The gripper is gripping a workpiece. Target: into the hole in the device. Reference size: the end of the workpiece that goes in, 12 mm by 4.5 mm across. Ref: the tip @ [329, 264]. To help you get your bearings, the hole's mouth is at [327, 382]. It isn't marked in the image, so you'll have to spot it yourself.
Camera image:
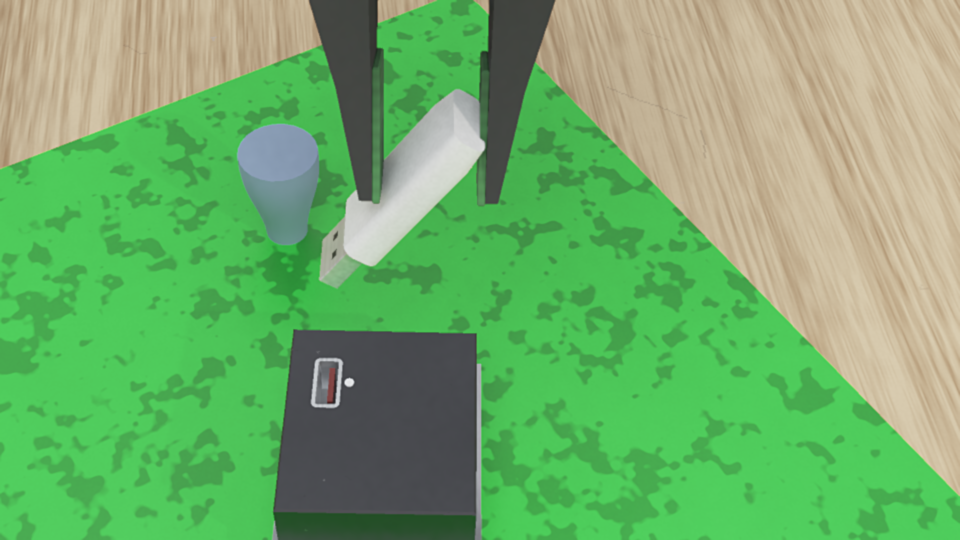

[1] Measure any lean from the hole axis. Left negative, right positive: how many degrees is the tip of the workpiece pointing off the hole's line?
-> -35°
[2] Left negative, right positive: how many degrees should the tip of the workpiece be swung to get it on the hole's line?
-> 35°
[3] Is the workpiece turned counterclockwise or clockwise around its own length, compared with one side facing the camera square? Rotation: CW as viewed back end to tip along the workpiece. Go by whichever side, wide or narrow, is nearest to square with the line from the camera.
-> counterclockwise
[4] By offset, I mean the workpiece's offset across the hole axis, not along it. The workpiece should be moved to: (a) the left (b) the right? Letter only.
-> a
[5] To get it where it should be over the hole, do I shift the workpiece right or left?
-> left
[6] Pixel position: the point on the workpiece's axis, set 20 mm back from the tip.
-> [381, 210]
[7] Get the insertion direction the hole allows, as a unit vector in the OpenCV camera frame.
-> [-0.04, 0.63, 0.78]
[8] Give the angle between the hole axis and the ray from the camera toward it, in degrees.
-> 34
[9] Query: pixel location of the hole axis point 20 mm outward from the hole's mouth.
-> [322, 333]
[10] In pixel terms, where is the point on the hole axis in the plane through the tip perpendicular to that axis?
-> [315, 263]
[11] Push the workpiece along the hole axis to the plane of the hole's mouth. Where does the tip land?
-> [339, 383]
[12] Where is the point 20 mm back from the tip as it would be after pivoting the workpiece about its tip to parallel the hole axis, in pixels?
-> [324, 201]
